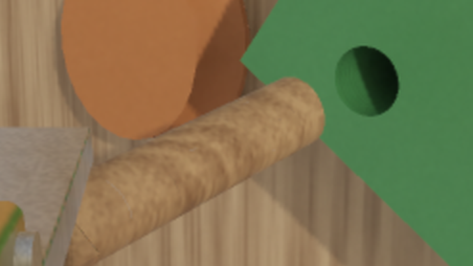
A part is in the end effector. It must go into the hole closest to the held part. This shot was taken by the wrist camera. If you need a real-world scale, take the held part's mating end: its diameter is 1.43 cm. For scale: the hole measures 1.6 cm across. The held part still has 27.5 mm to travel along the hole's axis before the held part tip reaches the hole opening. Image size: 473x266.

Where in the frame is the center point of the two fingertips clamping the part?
(33, 235)
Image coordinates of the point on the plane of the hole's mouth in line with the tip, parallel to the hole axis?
(361, 82)
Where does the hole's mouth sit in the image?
(366, 81)
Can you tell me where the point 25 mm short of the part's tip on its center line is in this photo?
(210, 154)
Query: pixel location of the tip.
(295, 111)
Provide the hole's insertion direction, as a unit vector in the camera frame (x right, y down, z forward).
[0.59, -0.24, 0.78]
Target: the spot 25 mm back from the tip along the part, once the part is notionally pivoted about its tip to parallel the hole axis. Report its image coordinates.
(221, 143)
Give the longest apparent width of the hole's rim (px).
72
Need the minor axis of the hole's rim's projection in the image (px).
62
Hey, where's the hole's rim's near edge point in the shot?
(395, 68)
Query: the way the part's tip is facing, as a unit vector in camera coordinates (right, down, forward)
[0.67, -0.32, 0.67]
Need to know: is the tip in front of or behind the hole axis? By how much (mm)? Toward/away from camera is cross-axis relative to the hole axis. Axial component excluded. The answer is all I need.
1.2 mm behind
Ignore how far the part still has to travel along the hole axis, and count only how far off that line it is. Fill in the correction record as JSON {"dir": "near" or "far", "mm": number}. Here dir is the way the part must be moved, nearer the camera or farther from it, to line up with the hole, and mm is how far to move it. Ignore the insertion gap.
{"dir": "near", "mm": 1.2}
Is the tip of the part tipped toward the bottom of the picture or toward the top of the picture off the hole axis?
Up
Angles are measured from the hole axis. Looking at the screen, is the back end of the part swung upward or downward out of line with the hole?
downward
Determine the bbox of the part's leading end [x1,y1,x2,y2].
[268, 77, 324, 144]
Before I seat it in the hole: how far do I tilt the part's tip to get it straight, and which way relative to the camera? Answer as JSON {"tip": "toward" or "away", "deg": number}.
{"tip": "away", "deg": 9.1}
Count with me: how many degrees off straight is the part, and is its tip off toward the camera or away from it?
9.1 degrees, toward the camera.
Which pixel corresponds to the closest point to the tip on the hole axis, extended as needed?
(300, 109)
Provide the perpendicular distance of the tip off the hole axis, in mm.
1.2
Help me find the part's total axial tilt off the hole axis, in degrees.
9.5
